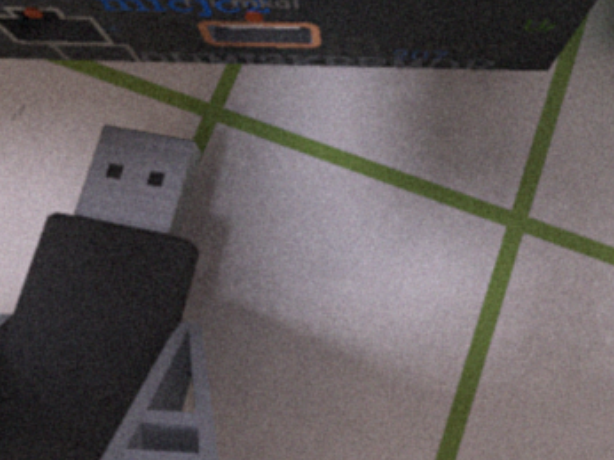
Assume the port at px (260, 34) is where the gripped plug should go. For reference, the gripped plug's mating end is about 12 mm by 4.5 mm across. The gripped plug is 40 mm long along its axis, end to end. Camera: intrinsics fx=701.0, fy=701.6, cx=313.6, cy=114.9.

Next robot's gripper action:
Tilt the gripped plug's back end 9° right, pivoting on its tip. Move the gripped plug 11.7 mm right and 9.8 mm toward the camera. Then push it straight in.
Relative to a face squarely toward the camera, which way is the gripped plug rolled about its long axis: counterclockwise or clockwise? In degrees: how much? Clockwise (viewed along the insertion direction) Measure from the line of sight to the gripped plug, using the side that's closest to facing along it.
20° counterclockwise
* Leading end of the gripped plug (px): (153, 137)
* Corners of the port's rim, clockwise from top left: (205, 24), (310, 26), (313, 43), (213, 41)
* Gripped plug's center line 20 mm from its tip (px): (104, 296)
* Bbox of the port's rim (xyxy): [205, 24, 313, 43]
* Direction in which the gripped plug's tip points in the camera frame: [0.20, -0.91, 0.36]
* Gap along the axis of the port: 11.5 mm
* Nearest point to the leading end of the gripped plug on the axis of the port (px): (253, 125)
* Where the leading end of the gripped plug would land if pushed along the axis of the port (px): (164, 53)
